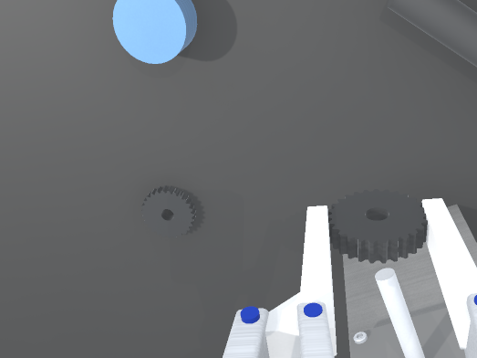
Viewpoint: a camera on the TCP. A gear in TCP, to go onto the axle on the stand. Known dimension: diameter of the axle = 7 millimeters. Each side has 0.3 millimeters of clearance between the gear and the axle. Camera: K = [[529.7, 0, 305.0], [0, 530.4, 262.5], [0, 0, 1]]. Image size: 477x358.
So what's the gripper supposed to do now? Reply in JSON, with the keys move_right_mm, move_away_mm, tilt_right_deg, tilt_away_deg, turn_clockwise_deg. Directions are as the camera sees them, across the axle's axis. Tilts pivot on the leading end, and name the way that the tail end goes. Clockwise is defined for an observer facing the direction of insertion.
{"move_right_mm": -2.1, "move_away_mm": 4.4, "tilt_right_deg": -16, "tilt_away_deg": 7, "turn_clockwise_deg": 0}
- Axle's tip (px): (384, 274)
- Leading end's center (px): (376, 233)
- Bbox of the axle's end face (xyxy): [374, 268, 394, 280]
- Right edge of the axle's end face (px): (394, 270)
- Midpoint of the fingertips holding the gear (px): (374, 215)
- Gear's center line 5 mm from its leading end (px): (377, 220)
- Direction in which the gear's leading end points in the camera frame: [0.07, 0.79, 0.60]
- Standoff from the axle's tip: 18.4 mm
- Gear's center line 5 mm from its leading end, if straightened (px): (372, 220)
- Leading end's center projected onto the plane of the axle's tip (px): (393, 278)
